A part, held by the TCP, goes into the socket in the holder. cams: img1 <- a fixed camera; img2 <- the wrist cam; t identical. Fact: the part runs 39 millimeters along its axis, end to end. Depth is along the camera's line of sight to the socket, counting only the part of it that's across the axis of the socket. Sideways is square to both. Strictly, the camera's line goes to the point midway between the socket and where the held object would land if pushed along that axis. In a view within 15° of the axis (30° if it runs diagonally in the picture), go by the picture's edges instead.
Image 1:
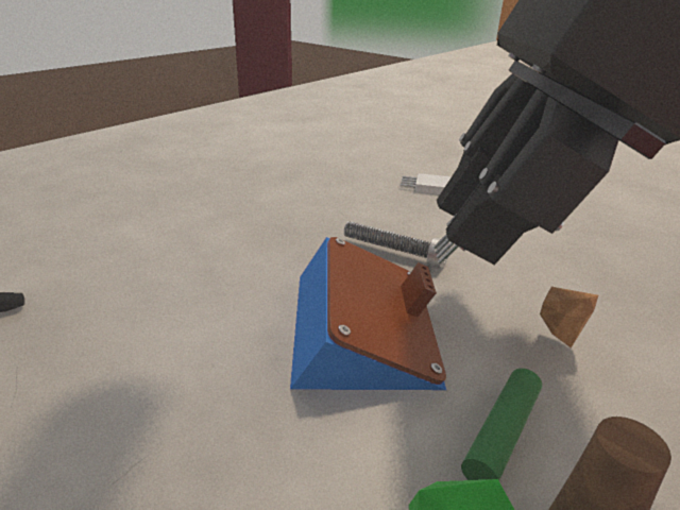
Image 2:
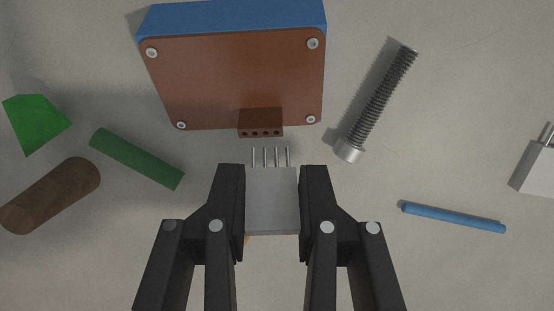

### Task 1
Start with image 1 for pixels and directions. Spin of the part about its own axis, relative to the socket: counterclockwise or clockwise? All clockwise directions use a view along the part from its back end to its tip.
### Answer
clockwise

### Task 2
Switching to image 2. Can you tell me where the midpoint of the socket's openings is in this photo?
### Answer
[260, 133]

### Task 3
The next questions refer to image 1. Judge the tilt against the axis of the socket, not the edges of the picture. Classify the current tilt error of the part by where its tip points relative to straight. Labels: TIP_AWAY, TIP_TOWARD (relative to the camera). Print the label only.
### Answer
TIP_TOWARD

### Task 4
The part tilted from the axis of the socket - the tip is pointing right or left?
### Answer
left

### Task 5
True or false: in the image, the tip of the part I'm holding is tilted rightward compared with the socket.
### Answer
False

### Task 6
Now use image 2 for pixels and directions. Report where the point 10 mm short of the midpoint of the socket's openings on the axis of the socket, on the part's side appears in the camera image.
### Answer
[259, 149]

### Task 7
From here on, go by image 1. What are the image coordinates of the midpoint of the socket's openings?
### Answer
[427, 276]

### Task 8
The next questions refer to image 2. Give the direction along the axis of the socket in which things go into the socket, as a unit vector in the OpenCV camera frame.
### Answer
[0.00, -0.76, 0.65]

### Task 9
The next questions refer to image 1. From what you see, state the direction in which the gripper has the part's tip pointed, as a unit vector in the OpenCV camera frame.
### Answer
[-0.63, 0.69, 0.36]

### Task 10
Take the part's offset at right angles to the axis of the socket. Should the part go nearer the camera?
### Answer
Yes

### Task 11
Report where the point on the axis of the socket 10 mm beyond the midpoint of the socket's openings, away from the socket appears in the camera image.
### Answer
[439, 260]

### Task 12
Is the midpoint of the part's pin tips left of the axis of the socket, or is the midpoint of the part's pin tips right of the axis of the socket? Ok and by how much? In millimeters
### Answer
2.4 mm left

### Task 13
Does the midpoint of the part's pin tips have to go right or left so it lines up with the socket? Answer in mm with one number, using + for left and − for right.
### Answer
-2.4

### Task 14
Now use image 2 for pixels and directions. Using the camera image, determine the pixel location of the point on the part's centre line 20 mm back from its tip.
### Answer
[271, 188]

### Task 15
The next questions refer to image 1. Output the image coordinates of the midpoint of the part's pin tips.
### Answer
[437, 255]

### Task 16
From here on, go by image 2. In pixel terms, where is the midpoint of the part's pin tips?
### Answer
[270, 148]

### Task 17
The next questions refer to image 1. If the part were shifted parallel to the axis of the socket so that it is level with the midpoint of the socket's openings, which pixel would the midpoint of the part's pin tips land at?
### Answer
[425, 270]

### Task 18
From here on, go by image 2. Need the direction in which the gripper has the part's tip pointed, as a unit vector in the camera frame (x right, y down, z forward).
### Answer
[-0.04, -0.86, 0.51]

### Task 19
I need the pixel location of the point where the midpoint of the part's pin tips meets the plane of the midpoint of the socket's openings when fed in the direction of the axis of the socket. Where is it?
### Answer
[270, 133]

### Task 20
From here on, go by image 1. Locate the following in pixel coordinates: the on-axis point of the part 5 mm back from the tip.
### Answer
[444, 247]

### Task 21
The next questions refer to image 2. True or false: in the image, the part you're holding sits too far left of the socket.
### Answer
False
